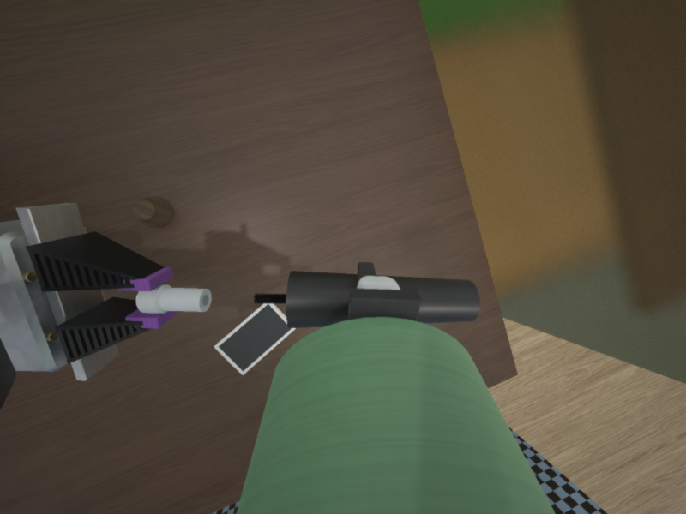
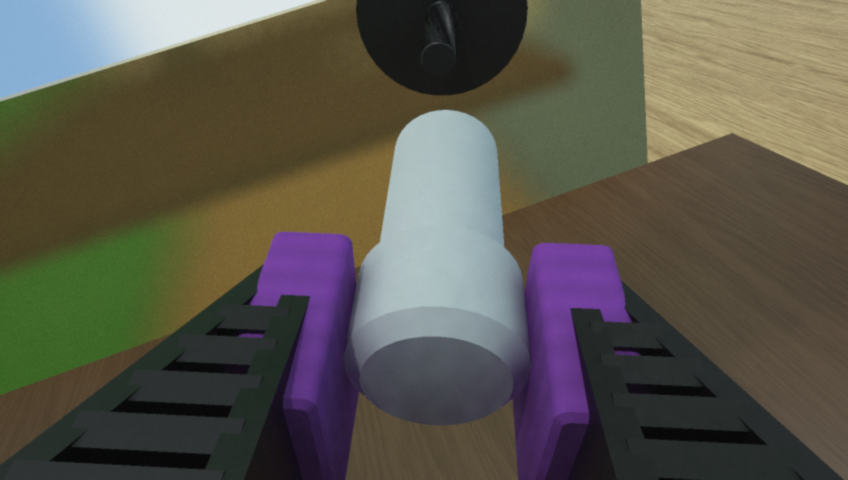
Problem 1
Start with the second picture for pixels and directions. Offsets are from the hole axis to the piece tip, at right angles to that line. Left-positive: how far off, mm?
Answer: 2 mm
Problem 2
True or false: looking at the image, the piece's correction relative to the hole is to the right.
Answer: True
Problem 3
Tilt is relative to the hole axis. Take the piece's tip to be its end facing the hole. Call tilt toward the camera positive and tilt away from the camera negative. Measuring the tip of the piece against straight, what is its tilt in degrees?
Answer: +2°
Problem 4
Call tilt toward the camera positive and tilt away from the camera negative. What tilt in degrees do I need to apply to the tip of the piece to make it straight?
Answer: -2°
